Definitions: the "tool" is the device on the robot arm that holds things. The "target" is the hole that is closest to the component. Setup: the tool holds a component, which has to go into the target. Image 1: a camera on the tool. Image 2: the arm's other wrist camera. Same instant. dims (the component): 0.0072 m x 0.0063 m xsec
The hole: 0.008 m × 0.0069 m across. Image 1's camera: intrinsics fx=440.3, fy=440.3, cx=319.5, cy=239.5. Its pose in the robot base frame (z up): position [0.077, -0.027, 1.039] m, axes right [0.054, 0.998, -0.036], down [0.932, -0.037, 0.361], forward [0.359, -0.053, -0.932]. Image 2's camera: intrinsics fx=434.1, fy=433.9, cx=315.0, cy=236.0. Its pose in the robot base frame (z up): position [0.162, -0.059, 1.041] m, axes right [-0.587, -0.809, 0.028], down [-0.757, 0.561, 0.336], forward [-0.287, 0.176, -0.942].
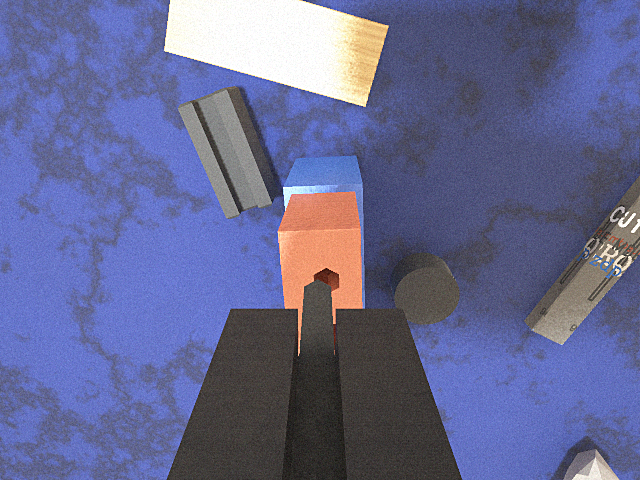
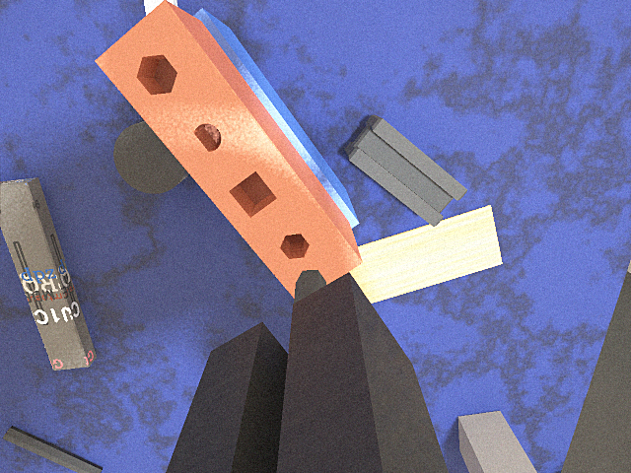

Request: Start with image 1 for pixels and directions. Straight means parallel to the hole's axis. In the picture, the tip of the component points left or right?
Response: left
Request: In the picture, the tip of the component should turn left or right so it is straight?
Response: right
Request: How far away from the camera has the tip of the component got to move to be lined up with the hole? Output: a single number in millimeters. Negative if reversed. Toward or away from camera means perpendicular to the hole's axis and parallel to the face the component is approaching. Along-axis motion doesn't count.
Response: 5
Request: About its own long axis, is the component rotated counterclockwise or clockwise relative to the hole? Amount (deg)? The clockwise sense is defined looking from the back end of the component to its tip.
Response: clockwise, 3 deg
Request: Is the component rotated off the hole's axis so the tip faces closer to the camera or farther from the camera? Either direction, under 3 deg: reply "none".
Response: none
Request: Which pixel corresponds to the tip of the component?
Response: (317, 292)
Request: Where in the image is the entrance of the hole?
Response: (326, 281)
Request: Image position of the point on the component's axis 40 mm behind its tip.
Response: (316, 418)
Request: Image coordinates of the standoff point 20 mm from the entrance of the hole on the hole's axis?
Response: (324, 320)
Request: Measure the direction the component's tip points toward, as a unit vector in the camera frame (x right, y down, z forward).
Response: [0.00, -0.36, 0.93]
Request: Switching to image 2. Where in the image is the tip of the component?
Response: (310, 281)
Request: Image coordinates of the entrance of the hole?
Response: (294, 246)
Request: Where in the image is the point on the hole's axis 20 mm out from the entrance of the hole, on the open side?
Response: (293, 278)
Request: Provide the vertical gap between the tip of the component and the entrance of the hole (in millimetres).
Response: 15 mm
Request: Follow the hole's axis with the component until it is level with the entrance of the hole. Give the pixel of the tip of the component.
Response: (309, 257)
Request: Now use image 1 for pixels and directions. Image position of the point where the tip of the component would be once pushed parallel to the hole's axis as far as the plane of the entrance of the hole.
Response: (320, 265)
